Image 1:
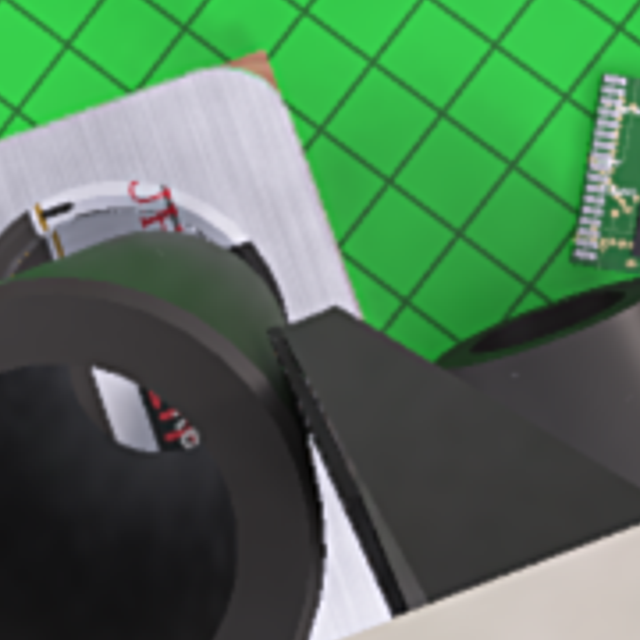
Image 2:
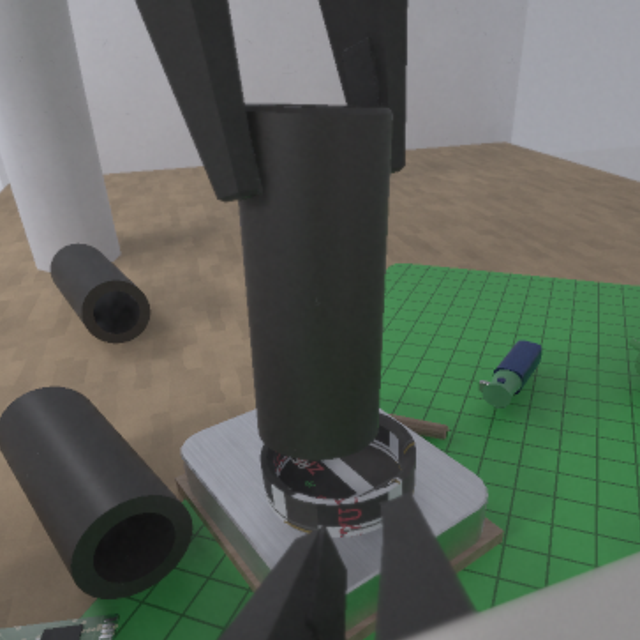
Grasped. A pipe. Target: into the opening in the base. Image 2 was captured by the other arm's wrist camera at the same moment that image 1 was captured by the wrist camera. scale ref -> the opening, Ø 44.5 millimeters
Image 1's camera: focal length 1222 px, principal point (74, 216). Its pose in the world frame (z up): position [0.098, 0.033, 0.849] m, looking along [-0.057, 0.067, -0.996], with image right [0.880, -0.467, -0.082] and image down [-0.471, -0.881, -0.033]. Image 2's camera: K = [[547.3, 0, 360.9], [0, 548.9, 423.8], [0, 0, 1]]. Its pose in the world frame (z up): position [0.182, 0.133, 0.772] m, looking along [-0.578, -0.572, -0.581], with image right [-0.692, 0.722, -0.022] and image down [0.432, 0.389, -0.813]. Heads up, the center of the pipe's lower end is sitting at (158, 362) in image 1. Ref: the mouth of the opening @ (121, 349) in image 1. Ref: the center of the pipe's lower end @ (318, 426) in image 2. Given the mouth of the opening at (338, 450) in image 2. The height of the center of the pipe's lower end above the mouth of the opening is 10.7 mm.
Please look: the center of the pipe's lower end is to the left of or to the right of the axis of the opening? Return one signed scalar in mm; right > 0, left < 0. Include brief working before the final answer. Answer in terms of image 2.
Leading end at (318, 426), opening at (338, 450)
Gap along the axis ≈ 10.7 mm
Pushed straight in, it lands at (320, 451)
Its miss has a component of 17.7 px left
Scale that way ≈ 2.96 px/mm
Offset = 17.7 / 2.96 = 6.0 mm
So: -6.0
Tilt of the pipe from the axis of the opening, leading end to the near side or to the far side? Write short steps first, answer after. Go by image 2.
If it were straight, the pipe would be seen about 55° from end-on
It's seen about 59° from end-on
Its tail end leans 59 - 55 = 4° to the far side, so its leading end points to the near side
So: Near side
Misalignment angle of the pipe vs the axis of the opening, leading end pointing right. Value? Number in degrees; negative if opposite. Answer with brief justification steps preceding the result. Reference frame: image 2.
Leading end at (318, 426)
50 mm back along its center line: (315, 272)
If it were straight, that would be at (306, 277)
The difference has a component of 9.5 px right
At about 3.62 px/mm, that's 9.5 / 3.62 = 2.6 mm
Its tail end leans asin(2.6 / 50) = 3° that way, so its leading end points left
So: -3
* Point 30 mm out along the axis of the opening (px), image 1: (111, 366)
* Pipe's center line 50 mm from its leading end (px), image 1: (119, 431)
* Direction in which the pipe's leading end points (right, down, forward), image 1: [0.15, -0.03, 0.99]
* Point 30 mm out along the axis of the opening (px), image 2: (333, 373)
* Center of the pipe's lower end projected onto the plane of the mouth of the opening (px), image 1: (159, 356)
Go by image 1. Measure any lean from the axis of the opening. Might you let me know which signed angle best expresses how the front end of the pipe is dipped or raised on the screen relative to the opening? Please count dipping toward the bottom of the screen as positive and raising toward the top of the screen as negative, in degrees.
-4°
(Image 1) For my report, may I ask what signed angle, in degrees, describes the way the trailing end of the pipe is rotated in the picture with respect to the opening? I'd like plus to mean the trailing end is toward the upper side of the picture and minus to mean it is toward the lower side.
-4°
